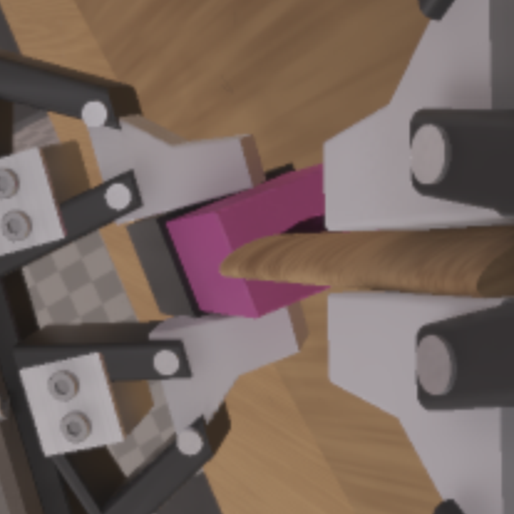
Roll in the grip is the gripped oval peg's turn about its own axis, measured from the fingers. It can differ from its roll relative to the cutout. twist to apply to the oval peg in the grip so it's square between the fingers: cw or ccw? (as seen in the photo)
cw

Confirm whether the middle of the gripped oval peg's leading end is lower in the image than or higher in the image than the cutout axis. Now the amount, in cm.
lower, 0.25 cm

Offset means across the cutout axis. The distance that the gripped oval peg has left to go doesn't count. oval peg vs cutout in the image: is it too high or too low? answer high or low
low

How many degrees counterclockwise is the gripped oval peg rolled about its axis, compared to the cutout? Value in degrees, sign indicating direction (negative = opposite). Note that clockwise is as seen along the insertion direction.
+0.3

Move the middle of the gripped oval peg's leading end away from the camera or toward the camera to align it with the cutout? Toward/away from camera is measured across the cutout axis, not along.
away

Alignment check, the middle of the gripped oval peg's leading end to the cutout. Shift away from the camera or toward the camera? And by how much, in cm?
away, 1.07 cm

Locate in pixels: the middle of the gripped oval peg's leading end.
(257, 256)

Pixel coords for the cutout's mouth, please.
(310, 234)

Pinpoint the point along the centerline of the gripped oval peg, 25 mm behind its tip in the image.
(321, 257)

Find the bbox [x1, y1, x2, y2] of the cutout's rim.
[273, 213, 346, 255]

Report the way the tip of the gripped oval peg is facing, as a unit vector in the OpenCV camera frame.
[-0.10, -0.01, 0.99]

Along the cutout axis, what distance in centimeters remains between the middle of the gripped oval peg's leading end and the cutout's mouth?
0.80 cm

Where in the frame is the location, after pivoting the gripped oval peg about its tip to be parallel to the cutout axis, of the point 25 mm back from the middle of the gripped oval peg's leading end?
(317, 253)

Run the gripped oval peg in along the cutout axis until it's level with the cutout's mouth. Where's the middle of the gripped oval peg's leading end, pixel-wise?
(242, 256)
